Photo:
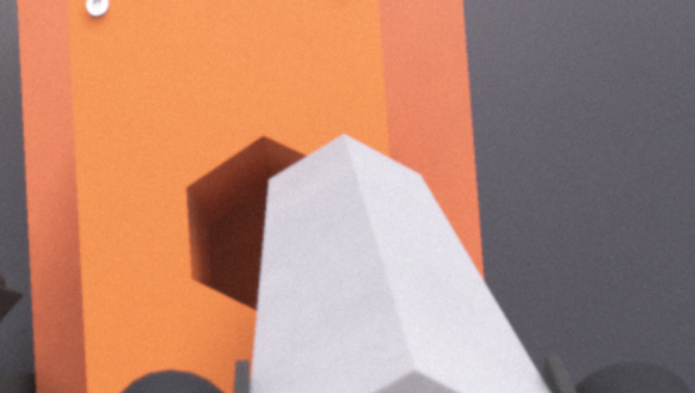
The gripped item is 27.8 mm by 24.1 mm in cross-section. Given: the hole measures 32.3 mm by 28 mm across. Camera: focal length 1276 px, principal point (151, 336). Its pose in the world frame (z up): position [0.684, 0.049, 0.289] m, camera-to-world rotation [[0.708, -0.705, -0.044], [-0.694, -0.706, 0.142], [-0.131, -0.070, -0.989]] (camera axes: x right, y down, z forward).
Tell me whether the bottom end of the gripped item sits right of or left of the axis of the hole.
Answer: Right
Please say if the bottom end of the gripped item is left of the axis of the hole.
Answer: No
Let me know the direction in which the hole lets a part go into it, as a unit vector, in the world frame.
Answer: [0.00, 0.00, -1.00]
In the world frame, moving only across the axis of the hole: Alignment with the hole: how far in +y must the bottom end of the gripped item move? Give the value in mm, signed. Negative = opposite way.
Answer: 9
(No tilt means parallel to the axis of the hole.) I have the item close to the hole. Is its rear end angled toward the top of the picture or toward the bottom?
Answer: Bottom
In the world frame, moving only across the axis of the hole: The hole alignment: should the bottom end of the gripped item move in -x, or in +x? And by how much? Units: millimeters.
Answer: 9 mm -x
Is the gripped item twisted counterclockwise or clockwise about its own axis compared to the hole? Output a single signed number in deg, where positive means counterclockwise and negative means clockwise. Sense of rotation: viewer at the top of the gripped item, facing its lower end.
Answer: -3
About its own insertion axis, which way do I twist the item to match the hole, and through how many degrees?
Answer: Counterclockwise, through 3 degrees.
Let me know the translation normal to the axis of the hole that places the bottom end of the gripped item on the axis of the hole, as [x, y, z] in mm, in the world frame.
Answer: [-8.6, 9.4, 0.0]
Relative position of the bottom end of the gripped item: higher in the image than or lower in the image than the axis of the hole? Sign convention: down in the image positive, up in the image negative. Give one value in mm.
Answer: 1
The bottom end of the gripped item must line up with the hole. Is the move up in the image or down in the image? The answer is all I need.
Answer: Up
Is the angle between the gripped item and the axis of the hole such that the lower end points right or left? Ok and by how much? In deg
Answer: 1 deg left
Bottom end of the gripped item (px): (344, 219)
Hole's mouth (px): (269, 227)
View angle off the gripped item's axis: 12 deg
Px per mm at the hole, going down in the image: 5.7
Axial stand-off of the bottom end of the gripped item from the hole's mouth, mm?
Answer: Hard to tell from nearly end-on: about 8 to 31 mm. A side view would settle it.
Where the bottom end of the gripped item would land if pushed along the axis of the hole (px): (343, 229)
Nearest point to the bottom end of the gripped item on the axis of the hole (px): (266, 216)
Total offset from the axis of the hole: 13 mm
